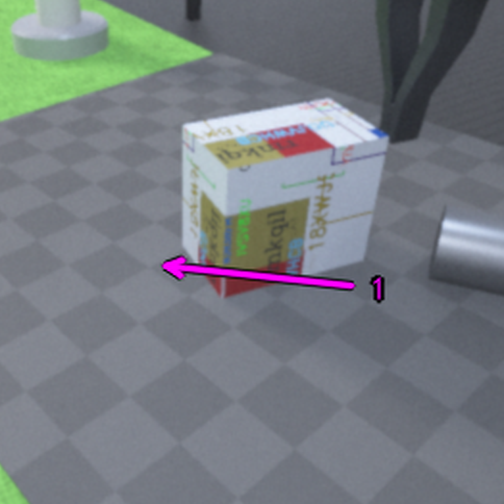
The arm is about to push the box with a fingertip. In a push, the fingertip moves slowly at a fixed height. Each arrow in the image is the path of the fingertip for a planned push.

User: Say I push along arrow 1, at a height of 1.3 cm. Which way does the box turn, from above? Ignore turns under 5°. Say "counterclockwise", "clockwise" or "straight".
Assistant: clockwise
